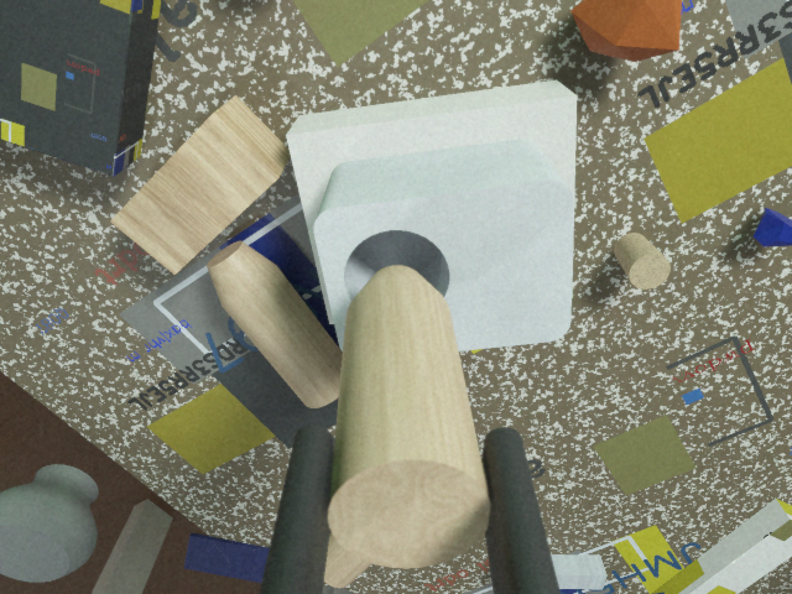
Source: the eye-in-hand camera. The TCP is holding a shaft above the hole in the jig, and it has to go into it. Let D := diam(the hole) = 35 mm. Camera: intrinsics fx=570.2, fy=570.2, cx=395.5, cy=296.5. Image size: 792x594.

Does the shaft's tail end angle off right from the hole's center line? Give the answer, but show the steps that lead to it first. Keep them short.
Leading end at (396, 291)
50 mm back along its center line: (402, 394)
If it were straight, that would be at (394, 393)
The difference has a component of 7.8 px right
At about 4.1 px/mm, that's 7.8 / 4.1 = 1.9 mm
Its tail end leans asin(1.9 / 50) = 2° that way, so its leading end points left
Answer: Yes
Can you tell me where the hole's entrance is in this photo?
(396, 278)
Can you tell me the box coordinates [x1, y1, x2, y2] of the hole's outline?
[344, 230, 449, 323]
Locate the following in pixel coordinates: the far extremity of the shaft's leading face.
(396, 316)
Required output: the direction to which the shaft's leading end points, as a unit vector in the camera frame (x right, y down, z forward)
[-0.03, -0.51, 0.86]
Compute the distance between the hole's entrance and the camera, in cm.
18.9 cm
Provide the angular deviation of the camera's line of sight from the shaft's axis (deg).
30°
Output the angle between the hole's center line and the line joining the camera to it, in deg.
29°
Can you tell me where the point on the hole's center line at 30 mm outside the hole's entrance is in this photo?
(395, 329)
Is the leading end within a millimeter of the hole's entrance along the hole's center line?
No
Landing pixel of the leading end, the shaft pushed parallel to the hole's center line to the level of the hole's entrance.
(396, 280)
